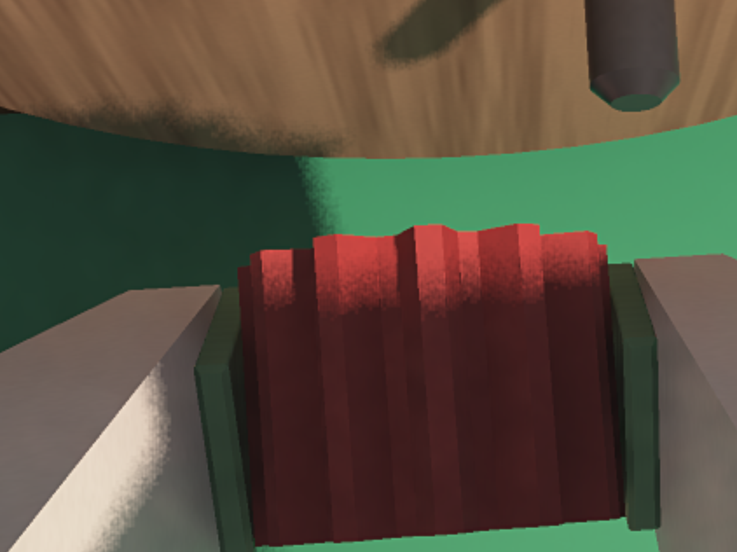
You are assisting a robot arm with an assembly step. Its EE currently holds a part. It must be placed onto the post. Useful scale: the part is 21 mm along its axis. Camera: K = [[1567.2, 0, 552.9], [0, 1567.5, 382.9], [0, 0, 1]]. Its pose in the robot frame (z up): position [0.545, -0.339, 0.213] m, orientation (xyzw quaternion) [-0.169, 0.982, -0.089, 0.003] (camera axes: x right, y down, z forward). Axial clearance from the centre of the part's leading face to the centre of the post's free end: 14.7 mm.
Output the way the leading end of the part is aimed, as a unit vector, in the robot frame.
[0.40, -0.91, 0.10]

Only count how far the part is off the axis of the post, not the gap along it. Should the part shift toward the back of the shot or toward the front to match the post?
Toward the back

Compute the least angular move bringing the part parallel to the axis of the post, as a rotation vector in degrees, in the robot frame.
[5, 2, -2]

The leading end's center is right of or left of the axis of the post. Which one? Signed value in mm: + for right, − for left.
-17.5

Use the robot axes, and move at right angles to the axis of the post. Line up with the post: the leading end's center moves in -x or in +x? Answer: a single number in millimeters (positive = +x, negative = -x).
-16.4

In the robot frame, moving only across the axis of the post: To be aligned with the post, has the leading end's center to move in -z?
yes

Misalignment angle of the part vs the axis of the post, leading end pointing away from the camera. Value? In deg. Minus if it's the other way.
-5.9

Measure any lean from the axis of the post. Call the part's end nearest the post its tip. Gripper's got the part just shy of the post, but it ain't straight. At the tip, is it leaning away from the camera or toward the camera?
Toward
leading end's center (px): (423, 257)
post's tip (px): (636, 103)
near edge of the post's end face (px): (637, 94)
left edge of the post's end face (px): (610, 104)
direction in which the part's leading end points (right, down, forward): [-0.08, -0.99, 0.07]
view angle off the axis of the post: 70.1°
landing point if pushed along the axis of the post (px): (416, 72)
